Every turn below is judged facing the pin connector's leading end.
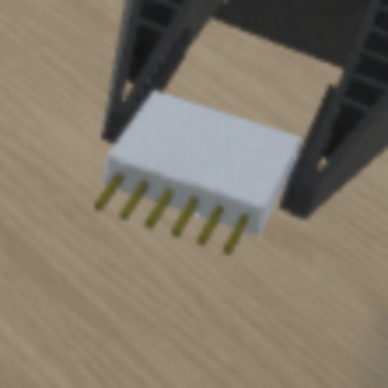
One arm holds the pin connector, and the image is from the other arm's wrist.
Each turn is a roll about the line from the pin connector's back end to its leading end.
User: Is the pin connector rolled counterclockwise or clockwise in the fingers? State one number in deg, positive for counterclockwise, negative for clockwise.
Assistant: 6

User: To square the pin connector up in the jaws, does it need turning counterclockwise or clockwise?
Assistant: Clockwise
